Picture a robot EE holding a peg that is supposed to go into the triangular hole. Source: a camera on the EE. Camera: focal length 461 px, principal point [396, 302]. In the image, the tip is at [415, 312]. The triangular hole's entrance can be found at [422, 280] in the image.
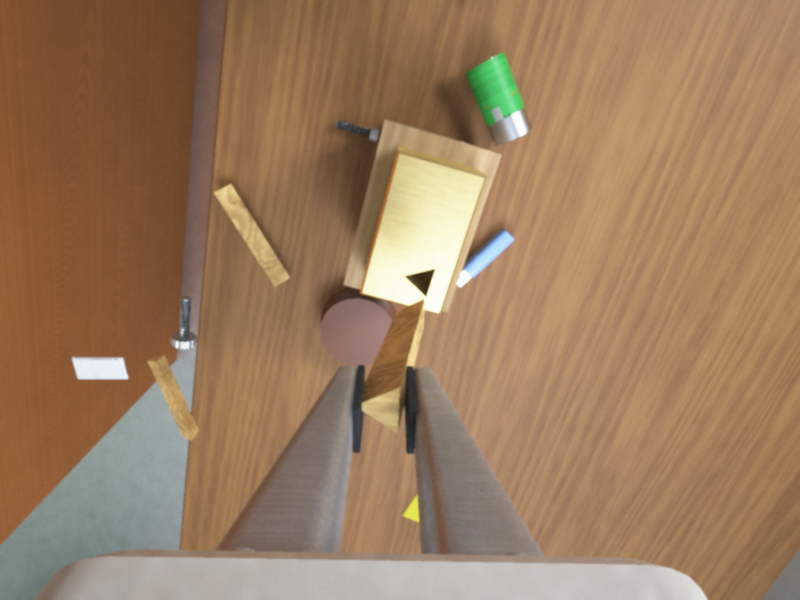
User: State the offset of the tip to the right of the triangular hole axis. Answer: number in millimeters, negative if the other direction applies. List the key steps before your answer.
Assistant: Tip at [415, 312], triangular hole at [422, 280]
Gap along the axis ≈ 37.0 mm
Pushed straight in, it lands at [413, 283]
Its miss has a component of 8.9 px to the left
Scale that way ≈ 2.02 px/mm
Offset = 8.9 / 2.02 = 4.4 mm
Final answer: -4.4

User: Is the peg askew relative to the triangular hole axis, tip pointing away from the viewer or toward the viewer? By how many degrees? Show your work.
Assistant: Tip at [415, 312]
50 mm back along its center line: [398, 362]
If it were straight, that would be at [418, 372]
The difference has a component of 11.0 px toward the viewer
At about 2.76 px/mm, that's 11.0 / 2.76 = 4.0 mm
Its tail end leans asin(4.0 / 50) = 5° that way, so its tip points away from the viewer
Final answer: Away, 5°

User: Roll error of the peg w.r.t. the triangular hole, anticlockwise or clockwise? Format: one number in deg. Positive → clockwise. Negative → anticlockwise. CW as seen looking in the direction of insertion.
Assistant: -14

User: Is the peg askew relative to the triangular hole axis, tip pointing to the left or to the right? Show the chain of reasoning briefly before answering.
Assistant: Tip at [415, 312]
50 mm back along its center line: [398, 362]
If it were straight, that would be at [418, 372]
The difference has a component of 18.5 px to the left
At about 3.13 px/mm, that's 18.5 / 3.13 = 5.9 mm
Its tail end leans asin(5.9 / 50) = 7° that way, so its tip points to the right
Final answer: Right

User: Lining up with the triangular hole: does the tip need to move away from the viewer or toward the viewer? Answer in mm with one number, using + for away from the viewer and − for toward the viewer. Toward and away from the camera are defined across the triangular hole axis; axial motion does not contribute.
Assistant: -1.0

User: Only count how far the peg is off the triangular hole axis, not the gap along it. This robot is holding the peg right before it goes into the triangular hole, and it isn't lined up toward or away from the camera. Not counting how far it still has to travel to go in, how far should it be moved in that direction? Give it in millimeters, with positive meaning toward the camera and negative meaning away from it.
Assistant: +1.0 mm
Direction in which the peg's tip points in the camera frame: [0.14, -0.30, 0.94]
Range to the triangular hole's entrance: 22.8 cm
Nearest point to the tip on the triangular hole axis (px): [425, 309]
